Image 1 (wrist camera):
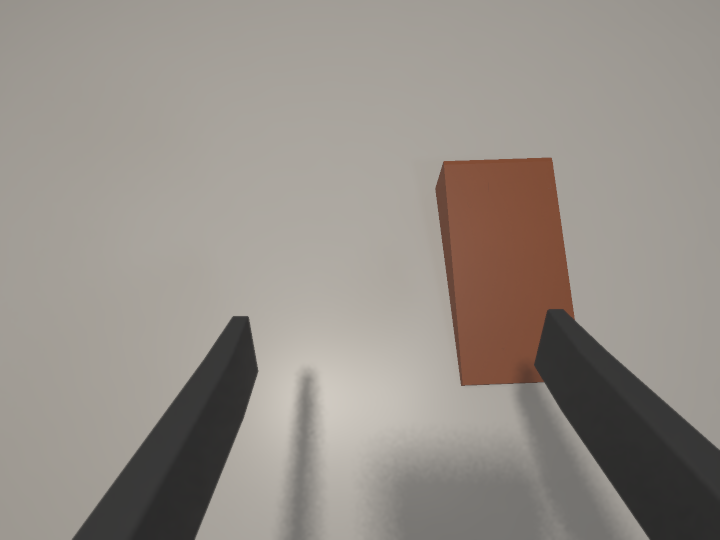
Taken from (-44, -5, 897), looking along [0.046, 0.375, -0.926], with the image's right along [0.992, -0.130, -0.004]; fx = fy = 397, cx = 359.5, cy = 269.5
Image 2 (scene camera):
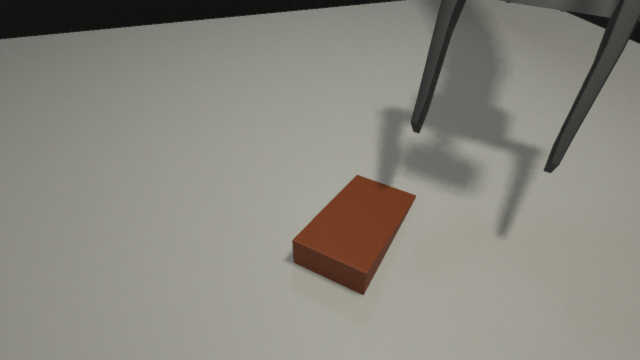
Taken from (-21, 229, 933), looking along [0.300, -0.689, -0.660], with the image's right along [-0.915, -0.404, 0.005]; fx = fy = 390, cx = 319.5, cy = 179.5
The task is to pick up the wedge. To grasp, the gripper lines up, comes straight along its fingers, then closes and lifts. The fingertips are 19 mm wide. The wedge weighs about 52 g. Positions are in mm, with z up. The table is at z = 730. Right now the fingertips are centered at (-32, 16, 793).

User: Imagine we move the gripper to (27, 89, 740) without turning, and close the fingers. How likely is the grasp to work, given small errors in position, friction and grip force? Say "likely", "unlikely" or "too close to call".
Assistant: likely

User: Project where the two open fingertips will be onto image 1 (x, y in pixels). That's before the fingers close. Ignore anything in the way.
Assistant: (406, 195) and (569, 192)

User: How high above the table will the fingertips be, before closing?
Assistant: 10 mm

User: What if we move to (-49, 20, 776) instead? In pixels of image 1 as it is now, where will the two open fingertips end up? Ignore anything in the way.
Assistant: (212, 350) and (459, 345)

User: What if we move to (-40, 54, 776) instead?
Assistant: (240, 246) and (464, 241)

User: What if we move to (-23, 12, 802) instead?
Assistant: (281, 348) and (597, 341)
